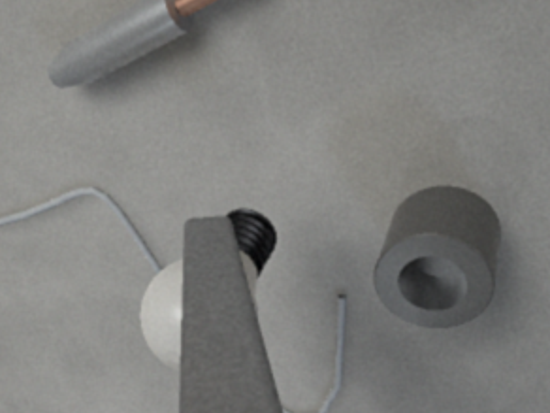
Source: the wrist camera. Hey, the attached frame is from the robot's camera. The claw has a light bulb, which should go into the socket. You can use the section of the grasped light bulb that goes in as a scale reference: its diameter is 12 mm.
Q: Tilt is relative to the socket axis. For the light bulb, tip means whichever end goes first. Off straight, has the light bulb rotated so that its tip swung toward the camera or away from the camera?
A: Toward the camera
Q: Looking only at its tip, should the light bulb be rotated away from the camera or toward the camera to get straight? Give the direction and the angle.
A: Away from the camera, 5.4°
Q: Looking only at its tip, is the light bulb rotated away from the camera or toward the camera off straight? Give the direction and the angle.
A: Toward the camera, 5.4°
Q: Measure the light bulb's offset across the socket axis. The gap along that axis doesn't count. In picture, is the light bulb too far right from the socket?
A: No
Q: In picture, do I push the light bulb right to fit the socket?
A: Yes
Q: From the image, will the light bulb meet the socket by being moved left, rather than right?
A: No
